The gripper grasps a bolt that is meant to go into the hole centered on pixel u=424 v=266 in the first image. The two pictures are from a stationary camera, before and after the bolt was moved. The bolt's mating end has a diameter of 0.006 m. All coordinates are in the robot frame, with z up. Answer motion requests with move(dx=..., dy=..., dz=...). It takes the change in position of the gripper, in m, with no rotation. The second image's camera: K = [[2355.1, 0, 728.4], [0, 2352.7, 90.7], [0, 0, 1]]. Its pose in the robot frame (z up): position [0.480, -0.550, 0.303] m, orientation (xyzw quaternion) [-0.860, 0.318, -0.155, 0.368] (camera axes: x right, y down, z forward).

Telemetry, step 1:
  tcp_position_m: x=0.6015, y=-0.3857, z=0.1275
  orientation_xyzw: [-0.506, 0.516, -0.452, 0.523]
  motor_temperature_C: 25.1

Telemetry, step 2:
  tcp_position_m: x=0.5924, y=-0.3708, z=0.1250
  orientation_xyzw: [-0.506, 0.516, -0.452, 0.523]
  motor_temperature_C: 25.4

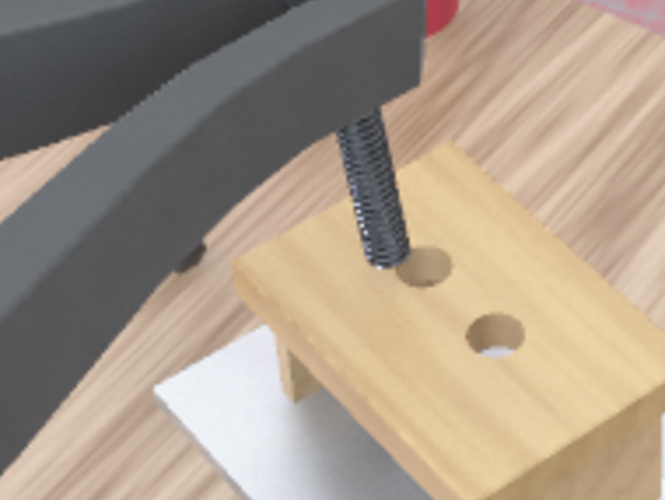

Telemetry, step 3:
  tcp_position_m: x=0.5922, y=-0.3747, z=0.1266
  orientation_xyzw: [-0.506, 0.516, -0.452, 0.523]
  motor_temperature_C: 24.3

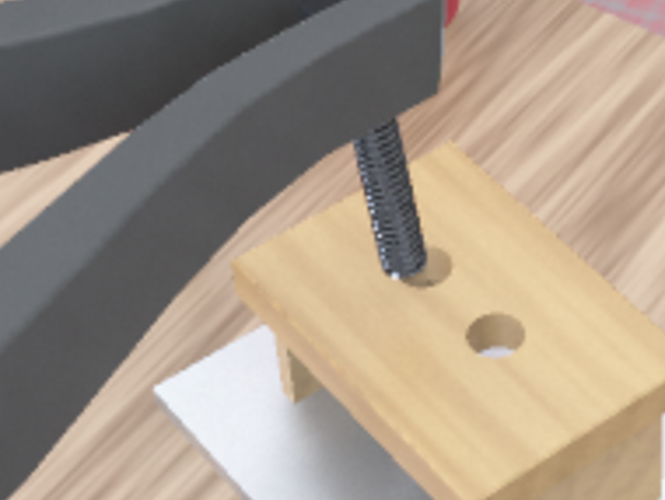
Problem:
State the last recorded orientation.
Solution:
[-0.506, 0.516, -0.452, 0.523]
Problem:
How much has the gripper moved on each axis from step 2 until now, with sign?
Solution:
x=-0.0002, y=-0.0039, z=0.0016
